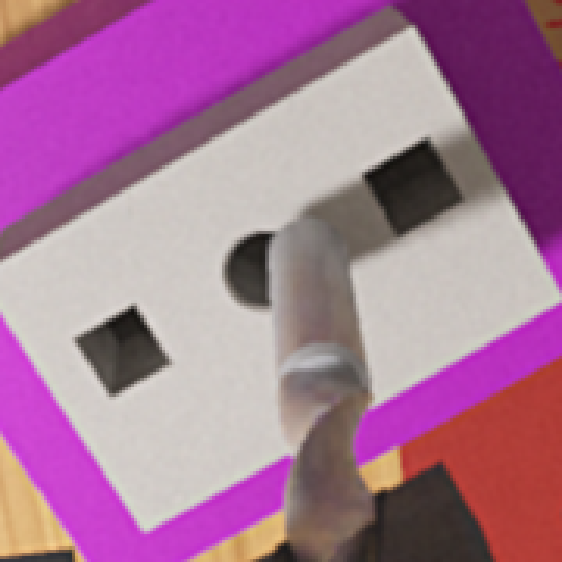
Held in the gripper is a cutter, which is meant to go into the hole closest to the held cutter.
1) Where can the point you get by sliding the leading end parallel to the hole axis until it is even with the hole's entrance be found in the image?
(306, 247)
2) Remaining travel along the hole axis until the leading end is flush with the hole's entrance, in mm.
2.8 mm
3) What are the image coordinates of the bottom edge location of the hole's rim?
(267, 308)
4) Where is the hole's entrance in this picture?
(266, 270)
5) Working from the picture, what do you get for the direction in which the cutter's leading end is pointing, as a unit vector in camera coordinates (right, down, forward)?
[-0.05, -0.30, 0.95]
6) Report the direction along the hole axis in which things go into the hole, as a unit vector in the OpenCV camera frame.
[-0.08, -0.22, 0.97]
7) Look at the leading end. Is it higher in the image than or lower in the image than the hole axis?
higher
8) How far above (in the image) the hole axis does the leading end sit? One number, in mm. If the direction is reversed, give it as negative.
3.4
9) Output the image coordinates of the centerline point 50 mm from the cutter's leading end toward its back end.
(324, 395)
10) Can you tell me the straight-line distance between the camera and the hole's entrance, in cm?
24.1 cm
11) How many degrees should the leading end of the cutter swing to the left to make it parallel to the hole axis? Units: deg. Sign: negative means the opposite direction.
1.3
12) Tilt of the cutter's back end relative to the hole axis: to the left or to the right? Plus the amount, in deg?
left, 1.3 deg
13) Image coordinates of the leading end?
(307, 251)
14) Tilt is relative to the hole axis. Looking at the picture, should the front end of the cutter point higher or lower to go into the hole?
lower
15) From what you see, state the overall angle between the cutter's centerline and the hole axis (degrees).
5.2 deg
